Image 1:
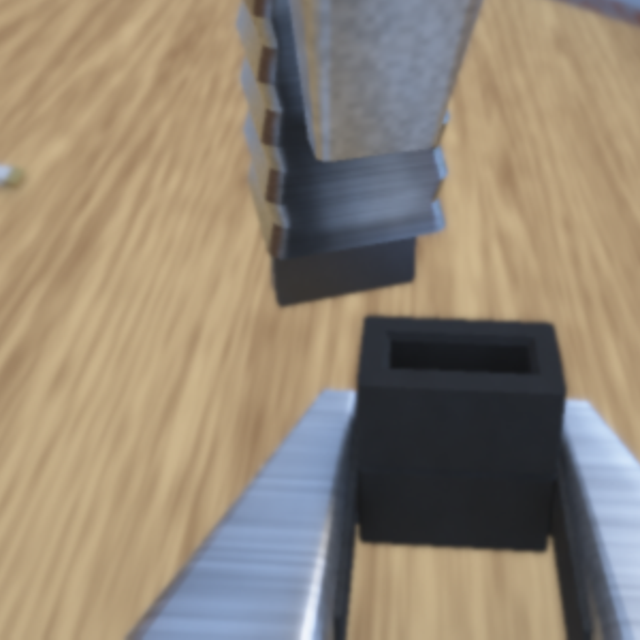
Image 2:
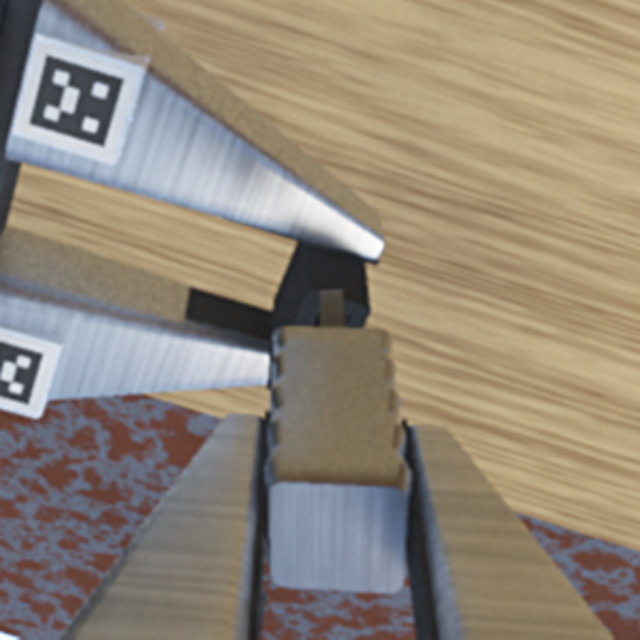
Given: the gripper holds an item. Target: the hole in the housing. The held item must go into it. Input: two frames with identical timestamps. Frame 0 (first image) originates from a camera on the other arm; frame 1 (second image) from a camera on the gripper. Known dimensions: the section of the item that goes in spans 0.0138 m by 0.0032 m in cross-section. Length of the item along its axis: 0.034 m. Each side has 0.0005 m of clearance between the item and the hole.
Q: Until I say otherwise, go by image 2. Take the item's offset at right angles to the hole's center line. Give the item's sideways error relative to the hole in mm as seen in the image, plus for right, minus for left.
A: +2.0 mm
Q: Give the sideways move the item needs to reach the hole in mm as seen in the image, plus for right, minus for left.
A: -2.0 mm
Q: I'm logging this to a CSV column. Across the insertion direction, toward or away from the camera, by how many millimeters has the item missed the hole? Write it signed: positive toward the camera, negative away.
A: 11.9
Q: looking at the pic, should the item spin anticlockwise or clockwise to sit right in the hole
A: clockwise
